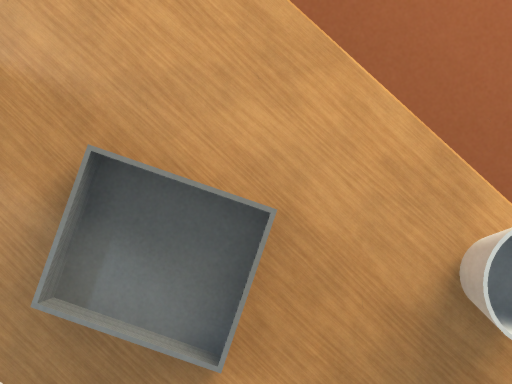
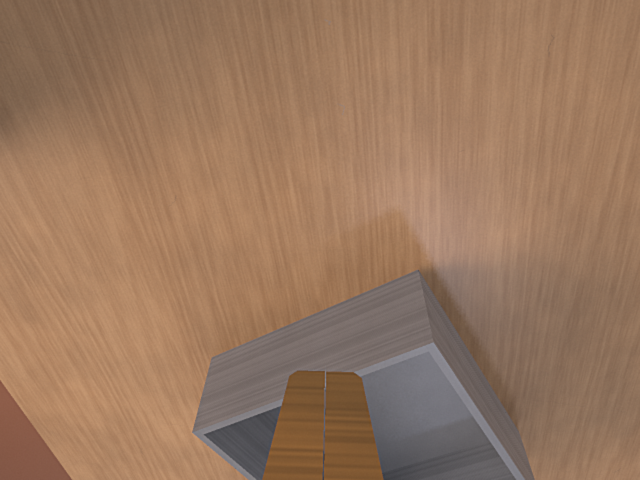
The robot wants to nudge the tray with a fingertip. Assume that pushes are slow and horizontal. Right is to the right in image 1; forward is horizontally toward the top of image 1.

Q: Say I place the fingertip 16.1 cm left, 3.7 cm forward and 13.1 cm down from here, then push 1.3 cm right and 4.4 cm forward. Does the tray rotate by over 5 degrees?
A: No
